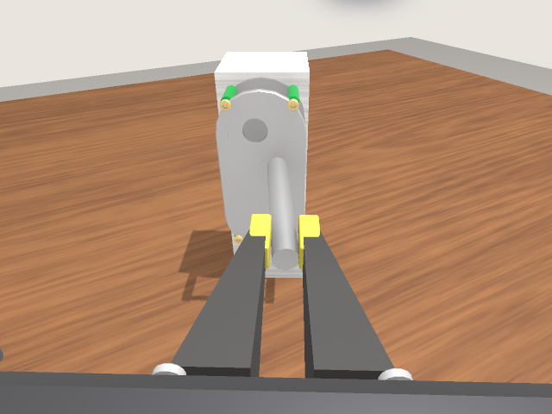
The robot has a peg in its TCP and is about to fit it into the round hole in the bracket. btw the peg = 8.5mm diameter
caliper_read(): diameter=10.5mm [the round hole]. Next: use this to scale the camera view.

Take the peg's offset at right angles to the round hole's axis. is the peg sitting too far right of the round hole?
yes
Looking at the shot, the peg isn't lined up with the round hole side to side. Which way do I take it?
Left
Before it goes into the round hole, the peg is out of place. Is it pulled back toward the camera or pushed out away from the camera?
Pushed out
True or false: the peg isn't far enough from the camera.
False
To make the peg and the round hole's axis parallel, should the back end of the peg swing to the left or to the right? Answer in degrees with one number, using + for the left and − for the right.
4
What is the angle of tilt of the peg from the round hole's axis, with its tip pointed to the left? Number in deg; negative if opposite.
4
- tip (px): (277, 166)
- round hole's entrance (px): (255, 130)
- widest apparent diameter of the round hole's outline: 26 px
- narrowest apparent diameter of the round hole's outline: 24 px
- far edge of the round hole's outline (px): (253, 142)
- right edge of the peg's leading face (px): (286, 167)
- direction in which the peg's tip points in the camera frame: [-0.05, -0.57, 0.82]
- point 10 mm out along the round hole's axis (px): (253, 140)
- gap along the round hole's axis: 1.9 mm
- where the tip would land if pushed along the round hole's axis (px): (277, 164)
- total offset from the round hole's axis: 17.6 mm
